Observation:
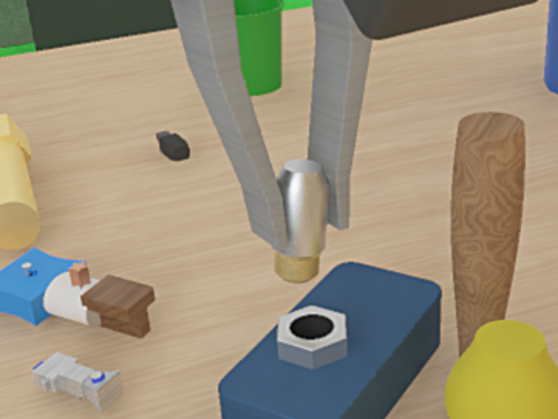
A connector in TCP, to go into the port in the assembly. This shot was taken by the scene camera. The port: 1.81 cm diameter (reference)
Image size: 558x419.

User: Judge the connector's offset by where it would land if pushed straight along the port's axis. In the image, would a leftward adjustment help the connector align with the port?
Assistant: No

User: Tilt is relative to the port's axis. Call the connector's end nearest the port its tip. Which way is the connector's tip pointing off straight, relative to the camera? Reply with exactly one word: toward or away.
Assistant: toward

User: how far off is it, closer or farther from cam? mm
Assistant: farther, 9.3 mm

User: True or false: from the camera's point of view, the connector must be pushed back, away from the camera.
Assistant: False

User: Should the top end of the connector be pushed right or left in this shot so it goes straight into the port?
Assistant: Left.

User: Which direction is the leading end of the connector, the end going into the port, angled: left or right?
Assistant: left

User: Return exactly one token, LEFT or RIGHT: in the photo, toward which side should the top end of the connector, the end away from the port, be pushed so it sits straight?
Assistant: LEFT
